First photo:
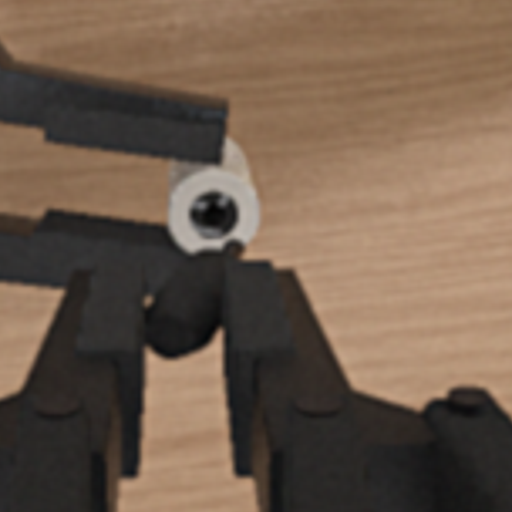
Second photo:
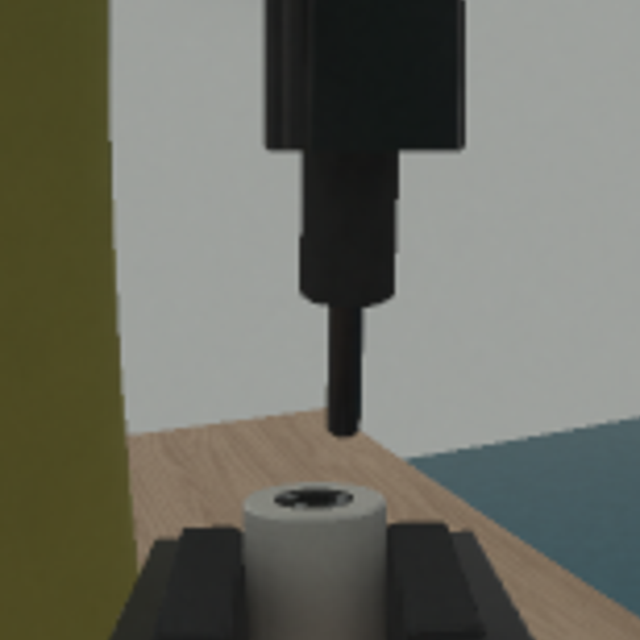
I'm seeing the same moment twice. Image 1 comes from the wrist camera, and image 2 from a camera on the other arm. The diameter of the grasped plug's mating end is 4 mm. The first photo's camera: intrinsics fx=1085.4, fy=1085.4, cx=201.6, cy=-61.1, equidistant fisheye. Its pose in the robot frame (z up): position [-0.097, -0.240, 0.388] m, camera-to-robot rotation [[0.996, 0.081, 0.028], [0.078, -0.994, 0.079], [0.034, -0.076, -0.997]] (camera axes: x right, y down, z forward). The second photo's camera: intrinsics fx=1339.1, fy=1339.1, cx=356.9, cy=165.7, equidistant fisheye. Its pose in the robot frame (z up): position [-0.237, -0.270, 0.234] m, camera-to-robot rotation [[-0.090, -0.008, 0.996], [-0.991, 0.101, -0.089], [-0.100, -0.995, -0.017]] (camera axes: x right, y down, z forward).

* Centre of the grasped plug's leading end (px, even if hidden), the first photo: (235, 247)
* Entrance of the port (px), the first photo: (213, 215)
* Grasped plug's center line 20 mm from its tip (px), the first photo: (209, 282)
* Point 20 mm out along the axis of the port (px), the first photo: (217, 246)
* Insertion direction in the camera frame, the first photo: [-0.02, -0.01, 1.00]
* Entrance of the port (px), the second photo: (313, 499)
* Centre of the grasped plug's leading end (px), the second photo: (343, 433)
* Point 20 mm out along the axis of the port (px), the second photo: (309, 329)
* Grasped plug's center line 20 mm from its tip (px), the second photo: (347, 274)
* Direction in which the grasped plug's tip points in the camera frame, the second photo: [-0.03, 0.96, 0.26]
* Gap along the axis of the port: 7 mm
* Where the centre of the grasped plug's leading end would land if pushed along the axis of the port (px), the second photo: (344, 489)
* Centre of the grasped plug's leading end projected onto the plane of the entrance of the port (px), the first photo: (233, 237)

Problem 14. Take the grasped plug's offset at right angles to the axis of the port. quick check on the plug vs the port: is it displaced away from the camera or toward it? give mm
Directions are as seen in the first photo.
away from the camera, 5 mm

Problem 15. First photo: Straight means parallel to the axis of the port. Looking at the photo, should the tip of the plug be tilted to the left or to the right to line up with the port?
To the left.

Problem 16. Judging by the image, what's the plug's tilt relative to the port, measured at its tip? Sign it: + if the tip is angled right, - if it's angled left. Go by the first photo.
14°
